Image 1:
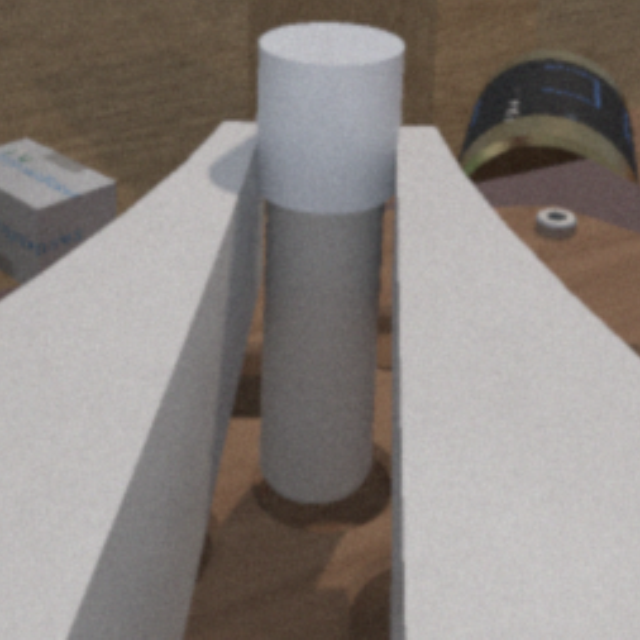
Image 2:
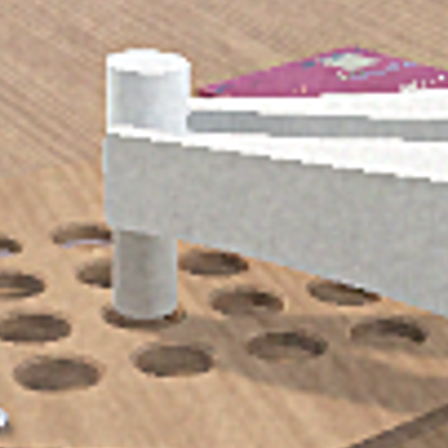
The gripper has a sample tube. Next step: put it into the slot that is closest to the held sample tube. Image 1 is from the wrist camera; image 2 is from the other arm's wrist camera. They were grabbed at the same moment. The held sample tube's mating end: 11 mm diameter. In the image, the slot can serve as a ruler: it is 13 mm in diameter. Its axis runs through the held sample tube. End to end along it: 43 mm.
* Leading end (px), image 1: (315, 468)
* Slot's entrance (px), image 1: (326, 478)
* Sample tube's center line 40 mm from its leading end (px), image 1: (330, 77)
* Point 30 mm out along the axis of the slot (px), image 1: (331, 192)
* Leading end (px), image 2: (144, 307)
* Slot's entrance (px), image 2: (142, 312)
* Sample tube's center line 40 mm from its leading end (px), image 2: (146, 81)
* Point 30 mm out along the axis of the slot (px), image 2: (143, 147)
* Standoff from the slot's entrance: 1 mm
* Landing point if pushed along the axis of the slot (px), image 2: (144, 315)
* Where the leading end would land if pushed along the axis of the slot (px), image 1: (315, 481)

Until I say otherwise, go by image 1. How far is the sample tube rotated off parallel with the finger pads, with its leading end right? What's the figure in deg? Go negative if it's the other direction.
-1.1

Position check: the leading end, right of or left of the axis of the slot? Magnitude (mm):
Left, 1 mm

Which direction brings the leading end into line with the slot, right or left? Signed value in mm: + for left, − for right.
-1

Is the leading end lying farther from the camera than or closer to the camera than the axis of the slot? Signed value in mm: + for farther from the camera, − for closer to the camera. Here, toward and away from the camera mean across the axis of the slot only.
-1

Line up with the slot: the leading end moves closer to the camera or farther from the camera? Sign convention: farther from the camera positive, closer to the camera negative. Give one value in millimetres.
+1
